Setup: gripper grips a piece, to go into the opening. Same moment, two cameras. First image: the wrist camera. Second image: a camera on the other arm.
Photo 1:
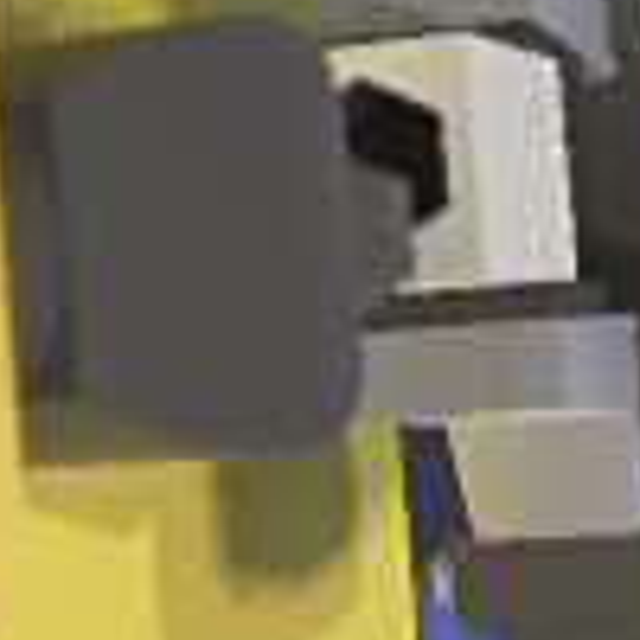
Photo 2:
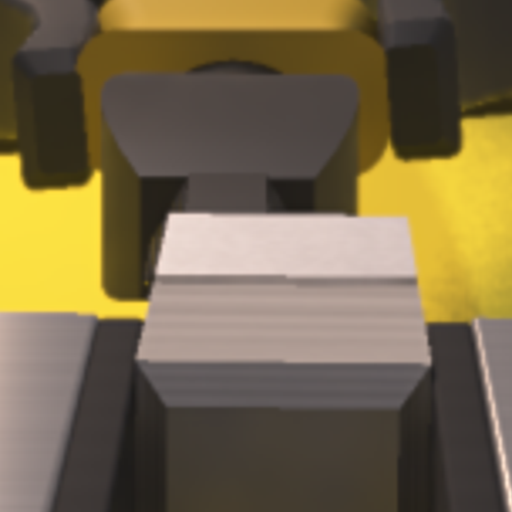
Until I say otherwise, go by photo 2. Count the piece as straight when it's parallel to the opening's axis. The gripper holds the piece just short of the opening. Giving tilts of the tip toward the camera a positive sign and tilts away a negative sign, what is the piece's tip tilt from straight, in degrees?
+2°
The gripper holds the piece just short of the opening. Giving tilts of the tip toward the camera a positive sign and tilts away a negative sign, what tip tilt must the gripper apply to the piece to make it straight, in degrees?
-2°
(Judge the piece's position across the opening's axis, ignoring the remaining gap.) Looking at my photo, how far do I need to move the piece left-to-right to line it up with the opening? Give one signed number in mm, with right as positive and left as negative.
+3.8 mm
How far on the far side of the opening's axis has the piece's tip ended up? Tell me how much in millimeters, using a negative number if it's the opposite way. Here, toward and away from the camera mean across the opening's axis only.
+0.3
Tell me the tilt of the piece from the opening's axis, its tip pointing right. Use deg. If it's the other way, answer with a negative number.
+1
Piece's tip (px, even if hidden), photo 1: (336, 235)
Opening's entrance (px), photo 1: (367, 167)
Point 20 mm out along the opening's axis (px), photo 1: (246, 153)
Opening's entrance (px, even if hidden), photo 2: (287, 319)
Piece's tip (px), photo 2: (225, 282)
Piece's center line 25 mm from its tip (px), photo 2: (229, 180)
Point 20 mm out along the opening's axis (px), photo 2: (290, 215)
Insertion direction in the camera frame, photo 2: [0.00, 0.10, -1.00]
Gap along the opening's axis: 6.4 mm
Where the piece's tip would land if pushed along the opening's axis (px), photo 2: (221, 319)
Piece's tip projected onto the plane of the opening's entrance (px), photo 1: (372, 236)
